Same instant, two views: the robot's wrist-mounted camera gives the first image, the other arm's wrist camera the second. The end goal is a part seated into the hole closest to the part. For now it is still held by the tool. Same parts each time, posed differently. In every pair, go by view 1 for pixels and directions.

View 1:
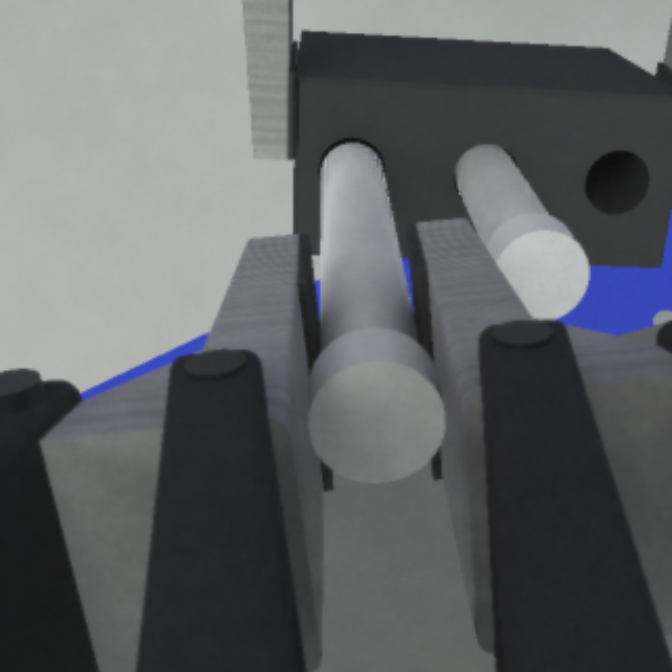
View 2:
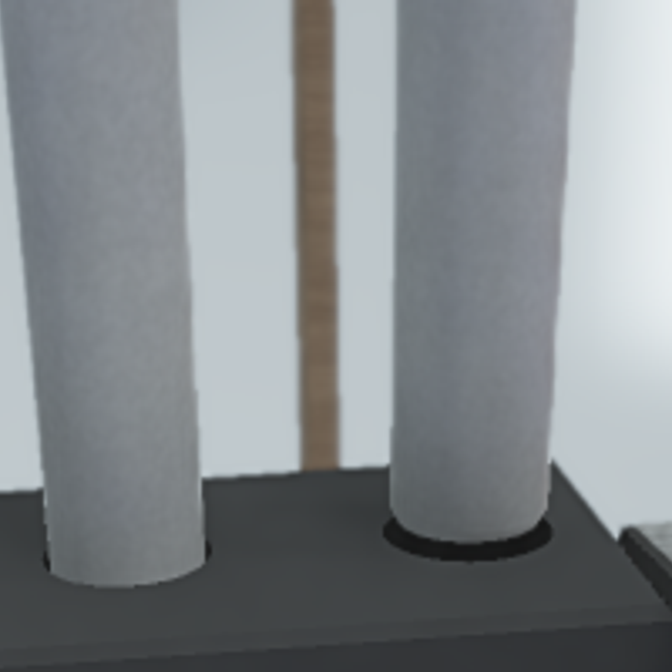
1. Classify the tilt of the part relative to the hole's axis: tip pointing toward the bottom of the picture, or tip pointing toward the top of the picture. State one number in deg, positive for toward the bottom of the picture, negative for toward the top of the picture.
0
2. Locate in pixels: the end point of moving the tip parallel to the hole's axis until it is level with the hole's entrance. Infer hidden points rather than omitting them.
[352, 171]

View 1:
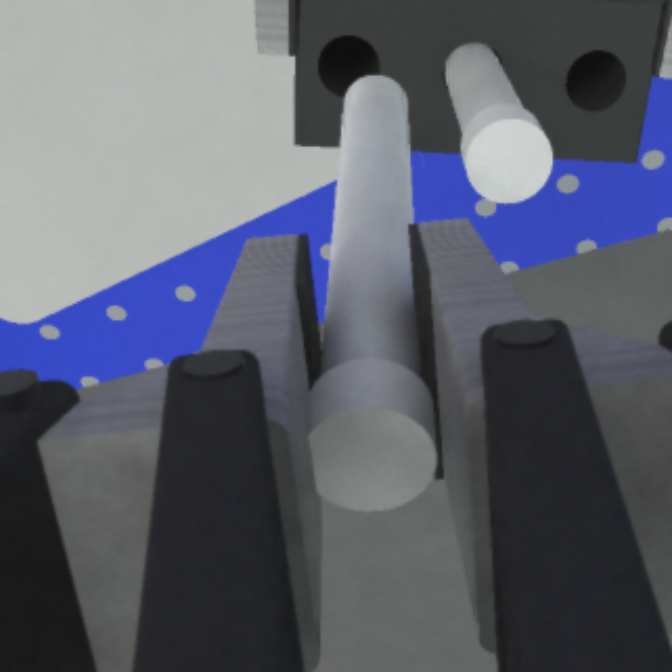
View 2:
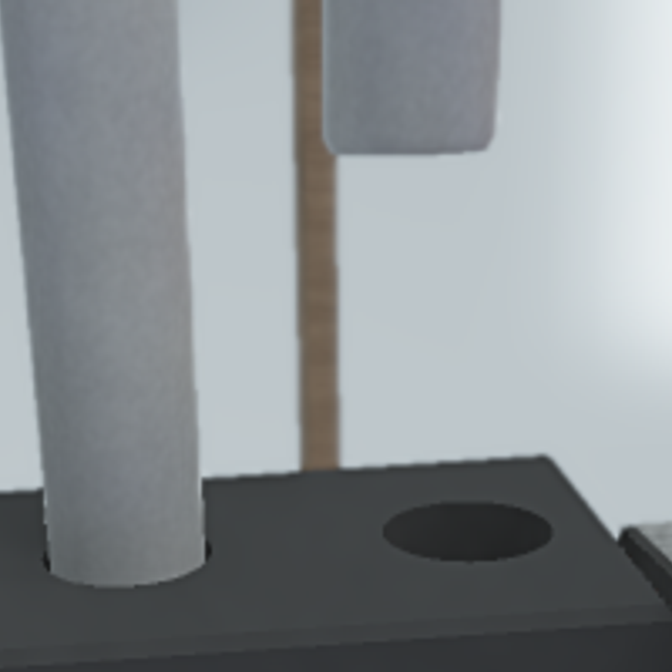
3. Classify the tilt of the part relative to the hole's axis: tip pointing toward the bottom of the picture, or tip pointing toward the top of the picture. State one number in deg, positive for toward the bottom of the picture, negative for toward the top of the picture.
-5
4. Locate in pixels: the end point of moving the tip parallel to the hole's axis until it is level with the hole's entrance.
[373, 67]

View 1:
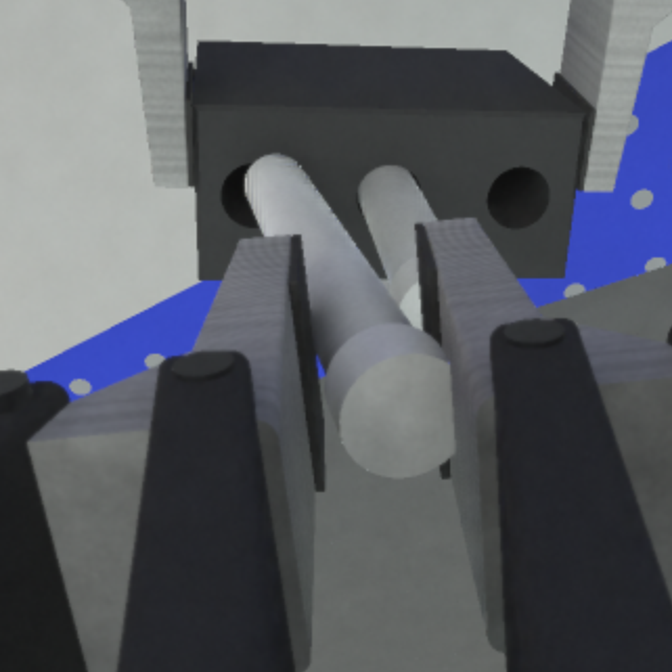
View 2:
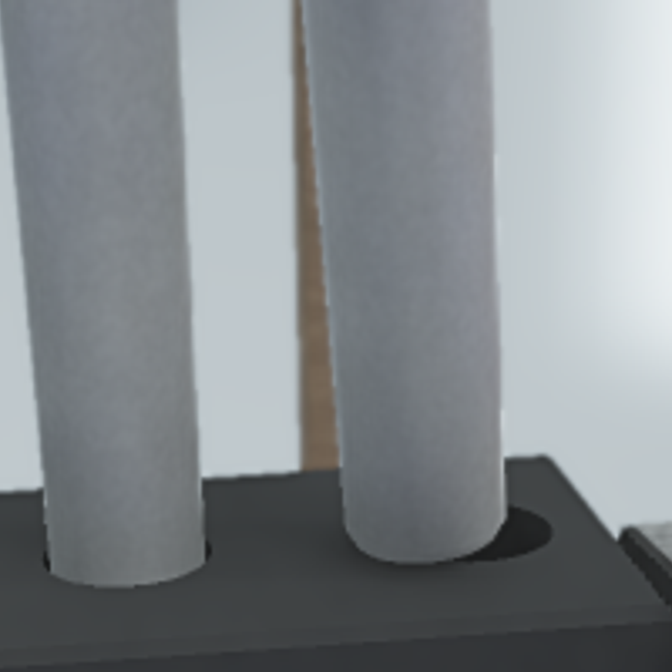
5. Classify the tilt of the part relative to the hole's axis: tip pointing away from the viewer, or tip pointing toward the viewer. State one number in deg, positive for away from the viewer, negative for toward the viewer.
+3
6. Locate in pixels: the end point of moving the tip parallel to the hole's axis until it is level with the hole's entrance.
[274, 182]

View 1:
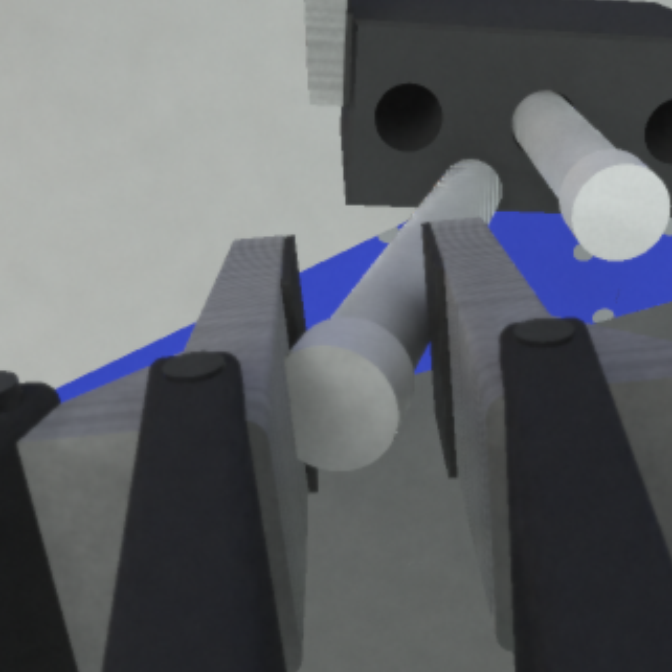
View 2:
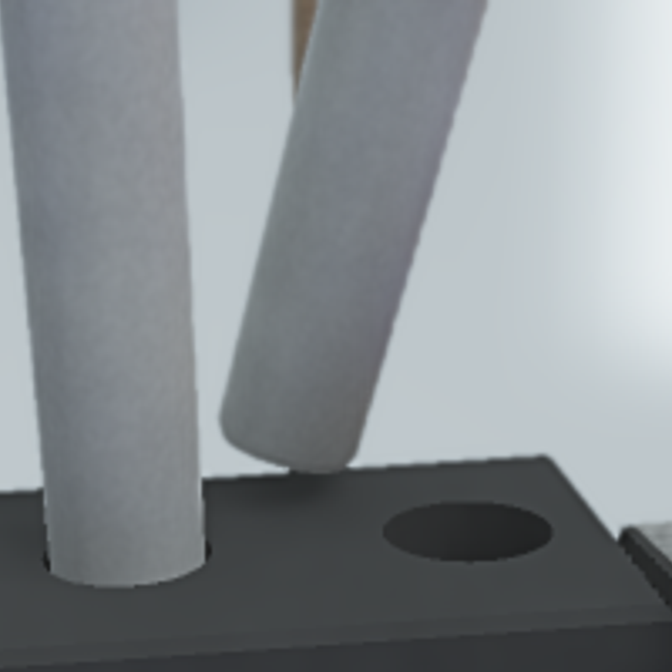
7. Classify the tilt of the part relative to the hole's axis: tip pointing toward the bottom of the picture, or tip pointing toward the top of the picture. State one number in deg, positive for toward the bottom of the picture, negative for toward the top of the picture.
+3
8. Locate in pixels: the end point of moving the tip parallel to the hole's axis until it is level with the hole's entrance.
[469, 184]

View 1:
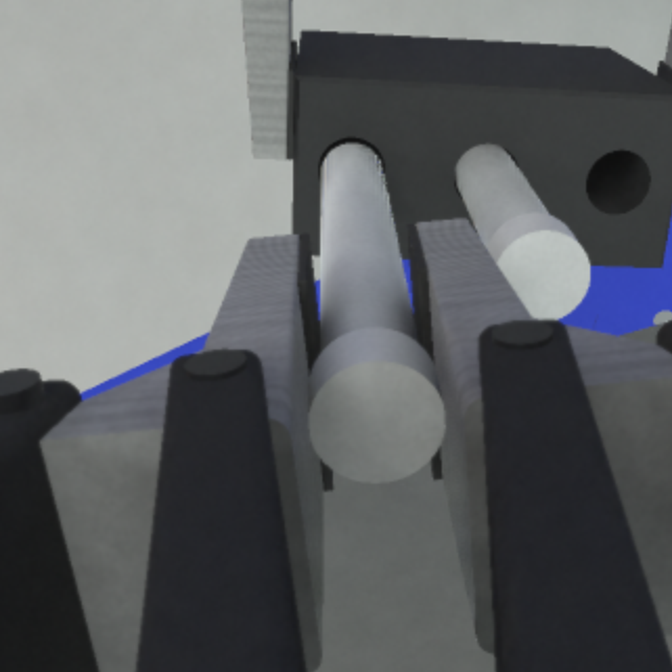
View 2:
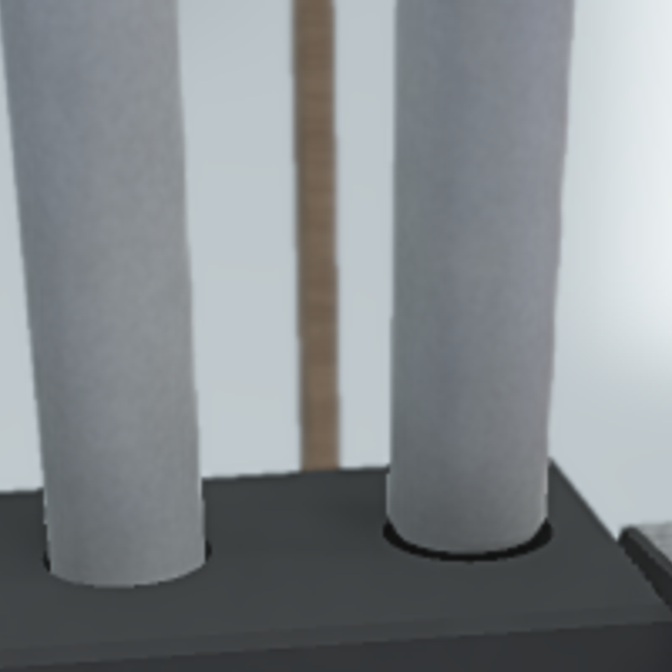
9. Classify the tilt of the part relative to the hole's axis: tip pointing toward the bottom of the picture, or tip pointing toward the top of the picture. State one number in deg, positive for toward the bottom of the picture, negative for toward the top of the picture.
0
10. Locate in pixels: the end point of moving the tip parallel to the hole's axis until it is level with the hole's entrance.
[352, 172]
